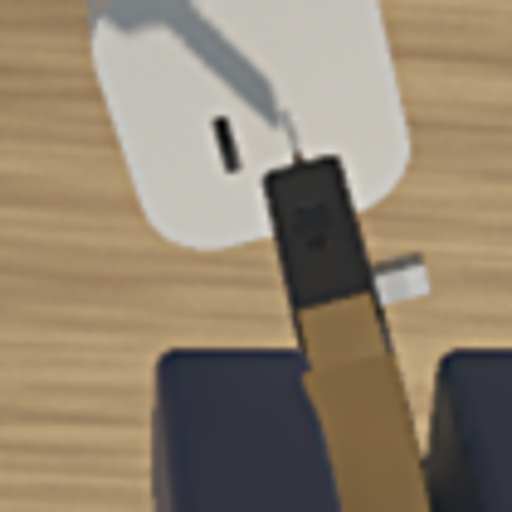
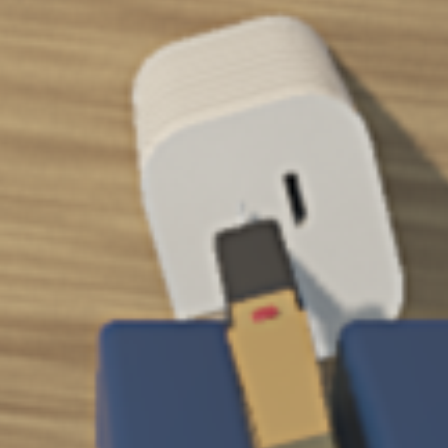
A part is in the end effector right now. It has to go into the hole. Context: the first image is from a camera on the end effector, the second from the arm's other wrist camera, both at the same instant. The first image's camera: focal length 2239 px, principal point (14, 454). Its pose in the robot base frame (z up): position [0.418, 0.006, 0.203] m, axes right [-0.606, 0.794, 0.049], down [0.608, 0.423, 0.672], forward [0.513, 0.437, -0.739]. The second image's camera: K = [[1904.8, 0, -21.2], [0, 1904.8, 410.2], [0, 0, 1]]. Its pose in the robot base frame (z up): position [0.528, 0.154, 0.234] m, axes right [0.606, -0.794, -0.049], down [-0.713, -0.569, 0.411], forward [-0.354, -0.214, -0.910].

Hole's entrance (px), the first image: (226, 145)
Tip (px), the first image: (292, 133)
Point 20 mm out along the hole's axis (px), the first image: (255, 281)
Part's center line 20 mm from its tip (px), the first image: (325, 263)
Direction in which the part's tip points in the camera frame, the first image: [-0.04, -0.65, 0.76]
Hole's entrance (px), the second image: (296, 200)
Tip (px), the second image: (244, 224)
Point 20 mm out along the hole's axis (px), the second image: (317, 263)
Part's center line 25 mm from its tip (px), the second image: (267, 318)
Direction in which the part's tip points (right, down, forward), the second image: [0.04, -0.44, 0.90]
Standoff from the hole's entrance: 2 mm
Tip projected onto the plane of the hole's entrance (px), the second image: (243, 219)
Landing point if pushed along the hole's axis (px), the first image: (289, 122)

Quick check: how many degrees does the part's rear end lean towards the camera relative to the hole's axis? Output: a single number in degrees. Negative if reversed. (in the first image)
2.1

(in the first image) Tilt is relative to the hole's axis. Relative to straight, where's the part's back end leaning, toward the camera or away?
It's leaning toward the camera.

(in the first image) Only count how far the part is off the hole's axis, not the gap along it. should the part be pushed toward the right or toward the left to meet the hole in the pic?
toward the left

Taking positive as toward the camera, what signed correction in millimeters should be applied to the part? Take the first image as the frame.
-1 mm

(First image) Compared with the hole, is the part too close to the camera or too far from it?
Too close

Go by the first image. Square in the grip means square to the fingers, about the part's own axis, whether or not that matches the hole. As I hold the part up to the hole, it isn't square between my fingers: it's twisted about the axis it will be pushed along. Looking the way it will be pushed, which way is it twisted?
Counterclockwise

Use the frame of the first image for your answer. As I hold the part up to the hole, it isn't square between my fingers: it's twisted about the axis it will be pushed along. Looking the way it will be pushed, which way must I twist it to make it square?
Clockwise

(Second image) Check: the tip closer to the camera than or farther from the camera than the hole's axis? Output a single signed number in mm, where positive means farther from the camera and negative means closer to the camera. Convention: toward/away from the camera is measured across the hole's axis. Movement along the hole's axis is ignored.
0
